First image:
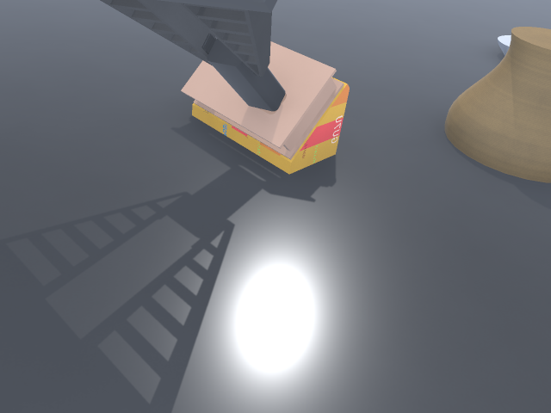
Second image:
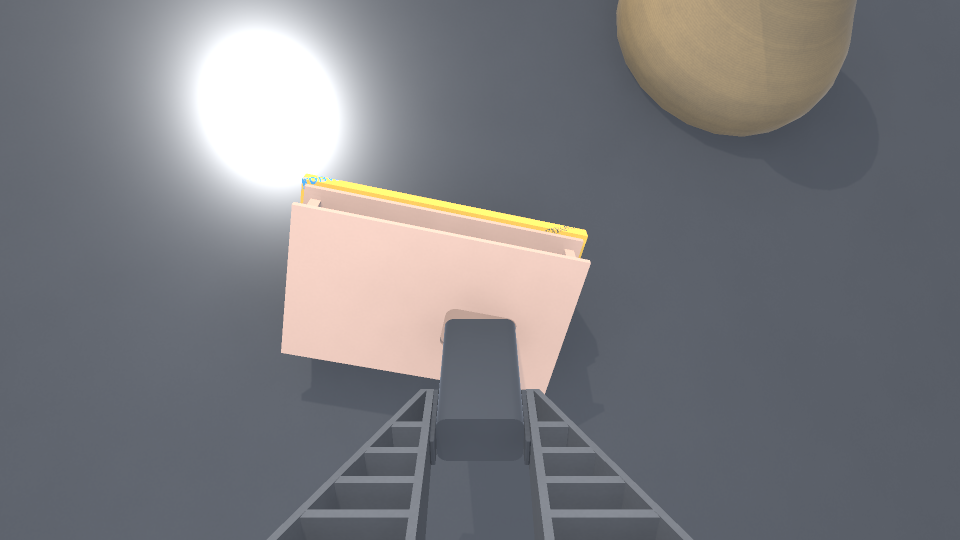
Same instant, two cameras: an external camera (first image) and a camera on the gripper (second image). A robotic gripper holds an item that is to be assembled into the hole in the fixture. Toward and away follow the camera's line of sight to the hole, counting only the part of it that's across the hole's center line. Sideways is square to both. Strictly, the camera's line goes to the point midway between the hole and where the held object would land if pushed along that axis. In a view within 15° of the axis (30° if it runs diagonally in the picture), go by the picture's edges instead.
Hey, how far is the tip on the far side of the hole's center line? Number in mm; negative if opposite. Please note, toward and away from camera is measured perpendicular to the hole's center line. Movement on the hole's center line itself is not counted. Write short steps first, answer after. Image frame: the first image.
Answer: The first image: tip at [266, 97], hole at [266, 97]
The second image: tip at [480, 337], hole at [477, 333]
Let g be the gap along the axis, d the offset away from the first image's camera, and s the offset to the right in the first image
s ≈ -0.2 mm
In the first image it looks 0.3 mm out along the axis: 0.66 g + 0.75 d = 0.3
In the second image it looks 1.4 mm out along the axis: 0.58 g - 0.41 d - 0.71 s = 1.4
Solving: g = 1.5 mm, d = -0.9 mm
Answer: -0.9
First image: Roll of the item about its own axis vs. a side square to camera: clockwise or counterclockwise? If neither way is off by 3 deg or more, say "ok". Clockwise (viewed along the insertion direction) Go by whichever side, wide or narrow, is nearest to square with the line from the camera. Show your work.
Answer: Across its tip, its midline runs from [260, 108] to [271, 86]
Square to the camera, that would run from [256, 106] to [275, 89]
So it's rolled about 30° counterclockwise
Answer: counterclockwise
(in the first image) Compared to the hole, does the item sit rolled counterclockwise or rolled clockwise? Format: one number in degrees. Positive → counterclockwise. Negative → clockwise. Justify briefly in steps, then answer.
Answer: Across its tip, its midline runs from [260, 108] to [271, 86]
Matched to the hole, that would run from [258, 107] to [273, 87]
So it's rolled about 12° counterclockwise
Answer: 12
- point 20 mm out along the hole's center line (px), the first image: [250, 77]
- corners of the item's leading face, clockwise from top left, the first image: [256, 83], [287, 90], [276, 112], [245, 105]
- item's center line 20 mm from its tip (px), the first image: [249, 77]
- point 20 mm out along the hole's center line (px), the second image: [477, 376]
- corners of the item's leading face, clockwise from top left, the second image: [444, 318], [515, 318], [514, 356], [445, 356]
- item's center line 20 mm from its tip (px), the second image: [480, 381]
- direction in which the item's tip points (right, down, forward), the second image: [0.00, -0.49, 0.87]
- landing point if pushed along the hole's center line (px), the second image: [480, 335]
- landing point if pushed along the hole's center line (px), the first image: [267, 99]
